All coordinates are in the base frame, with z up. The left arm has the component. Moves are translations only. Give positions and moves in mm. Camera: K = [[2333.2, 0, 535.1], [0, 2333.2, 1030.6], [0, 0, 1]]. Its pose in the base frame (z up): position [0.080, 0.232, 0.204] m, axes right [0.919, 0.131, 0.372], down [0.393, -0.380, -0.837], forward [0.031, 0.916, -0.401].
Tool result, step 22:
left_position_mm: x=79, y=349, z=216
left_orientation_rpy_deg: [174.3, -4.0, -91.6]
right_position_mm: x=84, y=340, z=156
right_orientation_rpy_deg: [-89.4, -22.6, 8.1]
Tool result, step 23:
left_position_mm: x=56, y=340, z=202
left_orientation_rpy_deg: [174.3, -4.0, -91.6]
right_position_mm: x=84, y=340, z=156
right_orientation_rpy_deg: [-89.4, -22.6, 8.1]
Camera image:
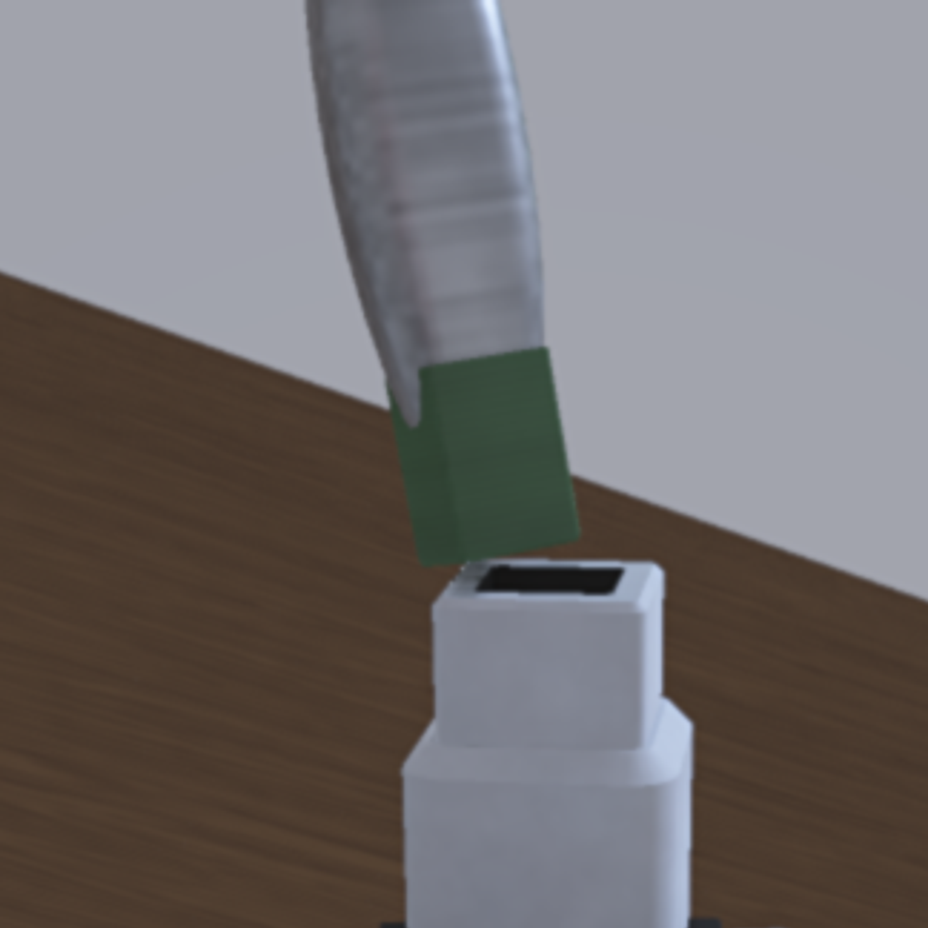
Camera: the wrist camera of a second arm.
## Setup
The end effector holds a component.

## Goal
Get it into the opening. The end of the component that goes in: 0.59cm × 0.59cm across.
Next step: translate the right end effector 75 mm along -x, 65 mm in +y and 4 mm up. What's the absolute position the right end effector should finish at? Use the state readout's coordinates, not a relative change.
x=9, y=405, z=160
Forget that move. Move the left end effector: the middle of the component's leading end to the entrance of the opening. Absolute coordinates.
x=59, y=339, z=202
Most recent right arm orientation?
[-89.4, -22.6, 8.1]
